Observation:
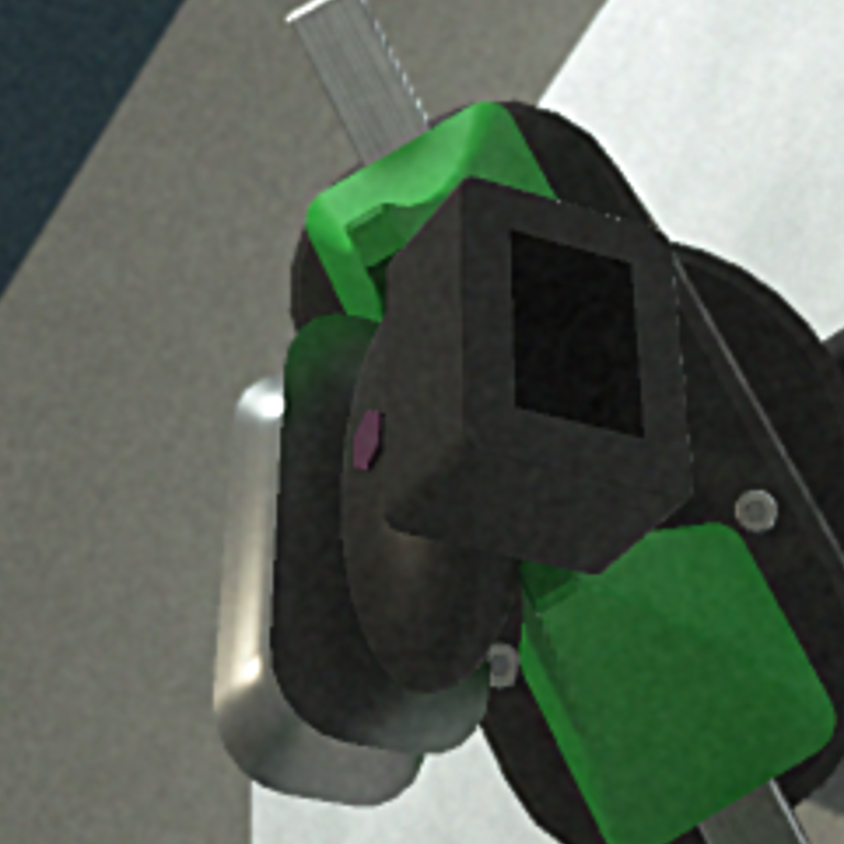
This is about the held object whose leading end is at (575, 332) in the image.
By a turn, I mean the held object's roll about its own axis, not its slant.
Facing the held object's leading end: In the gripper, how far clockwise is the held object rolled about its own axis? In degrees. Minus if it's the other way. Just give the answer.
+31

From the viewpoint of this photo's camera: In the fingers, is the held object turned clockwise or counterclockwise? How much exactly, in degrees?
Clockwise, 31 deg

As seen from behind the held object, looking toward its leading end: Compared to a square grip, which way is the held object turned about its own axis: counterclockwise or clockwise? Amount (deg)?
Counterclockwise, 31 deg
